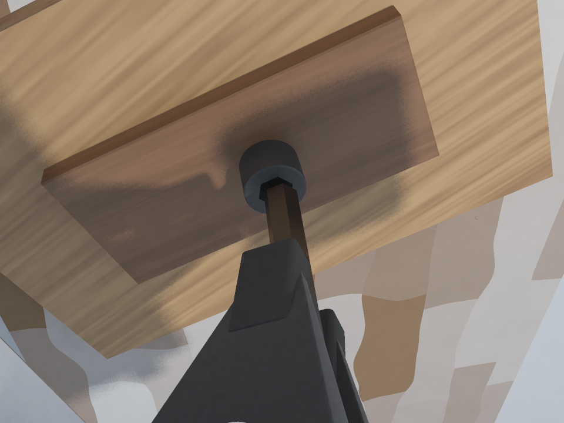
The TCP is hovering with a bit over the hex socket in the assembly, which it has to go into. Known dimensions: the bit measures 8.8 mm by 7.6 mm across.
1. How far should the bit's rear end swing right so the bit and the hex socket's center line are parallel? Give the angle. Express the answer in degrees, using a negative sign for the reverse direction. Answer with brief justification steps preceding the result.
Tip at [280, 194]
10 mm back along its center line: [284, 223]
If it were straight, that would be at [287, 221]
The difference has a component of 3.1 px left
At about 4.15 px/mm, that's 3.1 / 4.15 = 0.7 mm
Its rear end leans asin(0.7 / 10) = 4° that way, so its tip points right
=> 4
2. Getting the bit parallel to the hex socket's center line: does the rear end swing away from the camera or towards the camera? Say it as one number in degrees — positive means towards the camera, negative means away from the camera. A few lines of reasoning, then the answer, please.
If it were straight, the bit would be seen about 41° from end-on
It's seen about 44° from end-on
Its rear end leans 44 - 41 = 3° away from the camera, so its tip points towards the camera
=> 3
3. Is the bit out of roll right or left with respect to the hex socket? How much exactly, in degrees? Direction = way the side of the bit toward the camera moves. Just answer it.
0°
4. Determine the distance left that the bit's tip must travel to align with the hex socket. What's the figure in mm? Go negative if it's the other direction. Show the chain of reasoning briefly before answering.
Tip at [280, 194], hex socket at [275, 191]
Gap along the axis ≈ 2.4 mm
Pushed straight in, it lands at [278, 188]
Its miss has a component of 3.6 px right
Scale that way ≈ 3.89 px/mm
Offset = 3.6 / 3.89 = 0.9 mm
=> 0.9
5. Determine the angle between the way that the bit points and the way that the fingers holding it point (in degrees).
13°
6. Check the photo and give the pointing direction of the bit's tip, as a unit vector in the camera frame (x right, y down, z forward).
[-0.11, -0.70, 0.70]
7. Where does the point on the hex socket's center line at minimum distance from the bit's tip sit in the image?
[277, 197]
